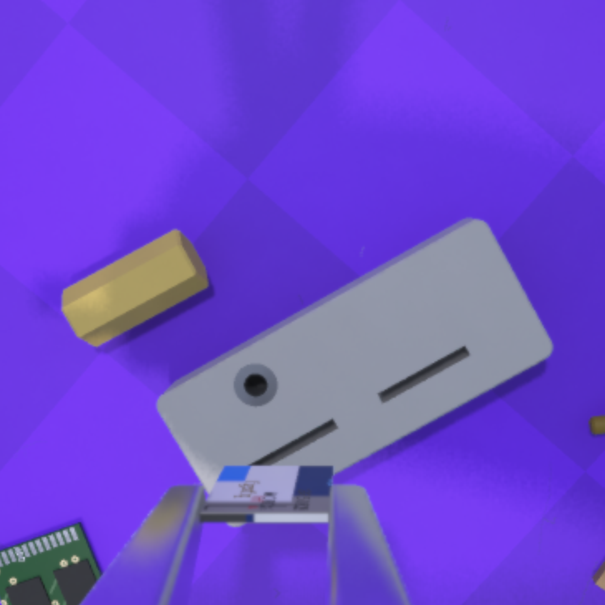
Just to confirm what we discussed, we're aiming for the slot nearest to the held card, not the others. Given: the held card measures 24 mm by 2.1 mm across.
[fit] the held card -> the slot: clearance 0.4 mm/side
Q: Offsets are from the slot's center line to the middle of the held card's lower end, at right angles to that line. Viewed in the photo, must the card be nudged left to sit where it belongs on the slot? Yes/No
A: No

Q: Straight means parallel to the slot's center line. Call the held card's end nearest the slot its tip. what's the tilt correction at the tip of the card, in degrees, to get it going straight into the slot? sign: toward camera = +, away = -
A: +1.7°

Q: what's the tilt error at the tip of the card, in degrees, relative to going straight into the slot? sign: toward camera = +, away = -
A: -1.7°

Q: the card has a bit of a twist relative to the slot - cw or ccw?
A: cw

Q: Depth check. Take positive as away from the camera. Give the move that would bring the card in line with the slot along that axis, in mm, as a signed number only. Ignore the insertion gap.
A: +2

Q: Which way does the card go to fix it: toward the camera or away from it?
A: Away from the camera, 2 mm.
